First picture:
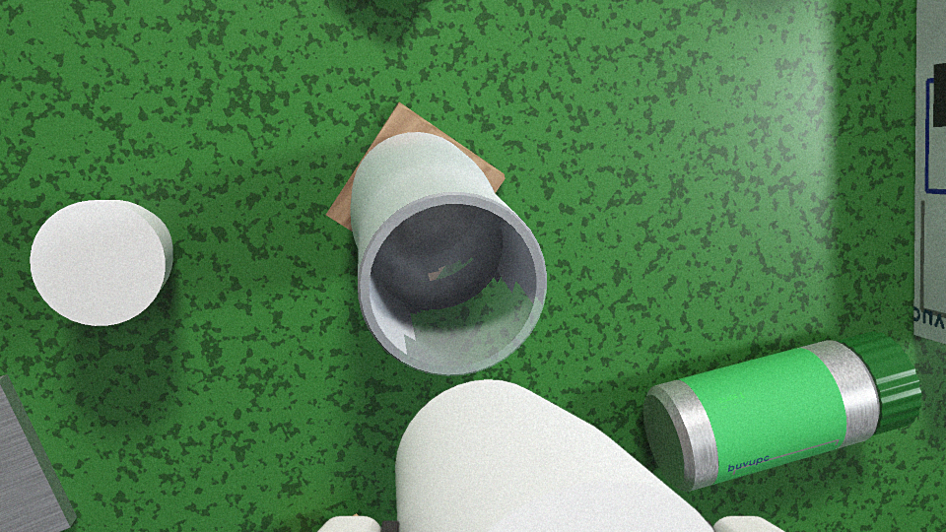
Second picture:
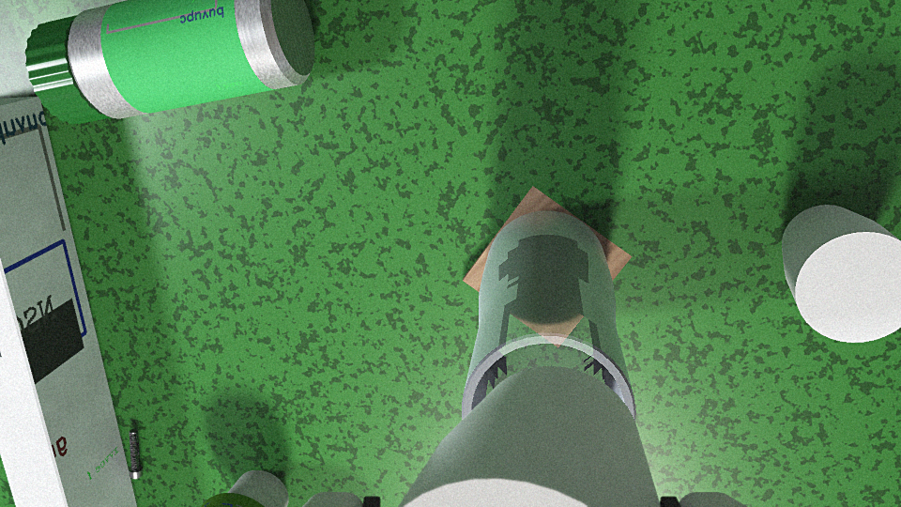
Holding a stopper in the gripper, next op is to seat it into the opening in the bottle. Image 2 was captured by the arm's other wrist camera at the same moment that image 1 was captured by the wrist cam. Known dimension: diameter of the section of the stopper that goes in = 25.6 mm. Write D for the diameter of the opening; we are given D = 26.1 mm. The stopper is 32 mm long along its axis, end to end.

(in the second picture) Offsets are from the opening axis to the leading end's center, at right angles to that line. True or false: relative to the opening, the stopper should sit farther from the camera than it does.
True
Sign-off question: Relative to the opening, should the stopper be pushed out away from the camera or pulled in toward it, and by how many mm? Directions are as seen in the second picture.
Out away from the camera, 13 mm
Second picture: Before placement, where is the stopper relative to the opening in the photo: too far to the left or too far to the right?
It's too far to the right.
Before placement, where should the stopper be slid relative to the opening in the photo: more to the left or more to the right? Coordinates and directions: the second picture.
It should be slid more to the left.
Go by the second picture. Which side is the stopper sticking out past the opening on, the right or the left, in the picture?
right
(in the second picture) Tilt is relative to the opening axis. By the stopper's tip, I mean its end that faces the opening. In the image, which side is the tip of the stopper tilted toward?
Right
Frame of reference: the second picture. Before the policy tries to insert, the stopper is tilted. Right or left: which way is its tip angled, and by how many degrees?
Right, 8 degrees
